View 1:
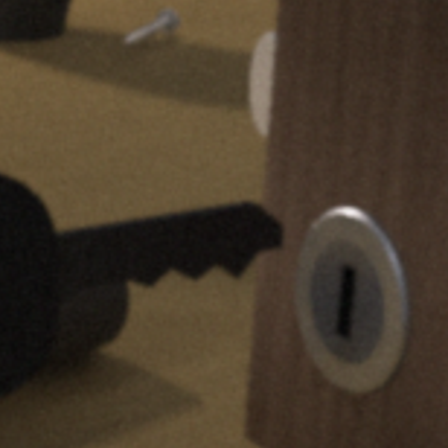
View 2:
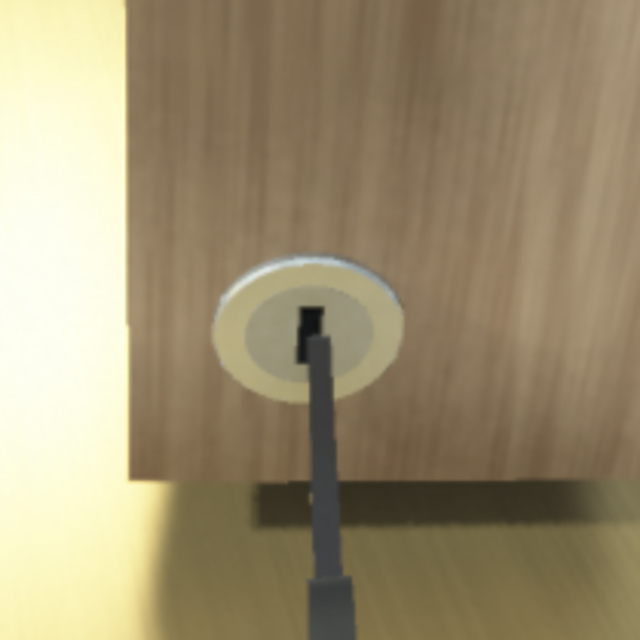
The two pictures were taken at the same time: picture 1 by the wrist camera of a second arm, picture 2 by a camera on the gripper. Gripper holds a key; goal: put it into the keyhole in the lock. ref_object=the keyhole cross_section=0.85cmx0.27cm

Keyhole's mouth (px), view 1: (346, 302)
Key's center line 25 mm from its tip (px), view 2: (327, 587)
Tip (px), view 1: (277, 235)
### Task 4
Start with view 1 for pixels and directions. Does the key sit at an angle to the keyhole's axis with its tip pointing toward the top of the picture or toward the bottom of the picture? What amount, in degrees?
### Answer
Up, 2.0°
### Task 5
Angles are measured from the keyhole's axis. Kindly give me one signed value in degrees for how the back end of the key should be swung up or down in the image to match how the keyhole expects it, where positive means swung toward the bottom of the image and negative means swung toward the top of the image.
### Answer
-2.0°
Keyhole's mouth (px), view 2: (309, 335)
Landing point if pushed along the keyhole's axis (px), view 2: (318, 270)
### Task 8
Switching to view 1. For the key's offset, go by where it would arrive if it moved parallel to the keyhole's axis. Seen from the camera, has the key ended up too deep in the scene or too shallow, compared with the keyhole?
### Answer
Too shallow
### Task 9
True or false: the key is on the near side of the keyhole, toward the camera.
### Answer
True
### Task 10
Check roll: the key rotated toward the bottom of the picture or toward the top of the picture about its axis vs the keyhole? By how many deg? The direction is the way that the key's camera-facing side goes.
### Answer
Up, 4.3°
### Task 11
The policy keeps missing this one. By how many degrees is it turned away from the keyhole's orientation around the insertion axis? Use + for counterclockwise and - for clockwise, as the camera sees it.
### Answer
4.3°
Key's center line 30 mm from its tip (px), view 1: (34, 276)
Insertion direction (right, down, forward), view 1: [0.87, -0.16, 0.46]
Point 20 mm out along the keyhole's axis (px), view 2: (308, 493)
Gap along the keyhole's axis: 1.1 cm
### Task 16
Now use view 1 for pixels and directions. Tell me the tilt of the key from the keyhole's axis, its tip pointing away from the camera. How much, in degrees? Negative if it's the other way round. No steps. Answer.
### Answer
0.8
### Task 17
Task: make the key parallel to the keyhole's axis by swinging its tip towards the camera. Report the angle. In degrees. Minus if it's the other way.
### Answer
0.8
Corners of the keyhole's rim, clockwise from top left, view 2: (299, 305), (324, 305), (319, 364), (294, 364)
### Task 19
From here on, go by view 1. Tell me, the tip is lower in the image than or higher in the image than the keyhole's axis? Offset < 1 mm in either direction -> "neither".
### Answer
Higher
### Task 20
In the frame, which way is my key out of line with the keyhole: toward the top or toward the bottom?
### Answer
top
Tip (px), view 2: (318, 344)
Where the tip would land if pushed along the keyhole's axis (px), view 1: (356, 224)
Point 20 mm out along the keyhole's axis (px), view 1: (195, 324)
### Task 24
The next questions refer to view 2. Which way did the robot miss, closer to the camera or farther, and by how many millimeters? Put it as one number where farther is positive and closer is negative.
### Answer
-9 mm
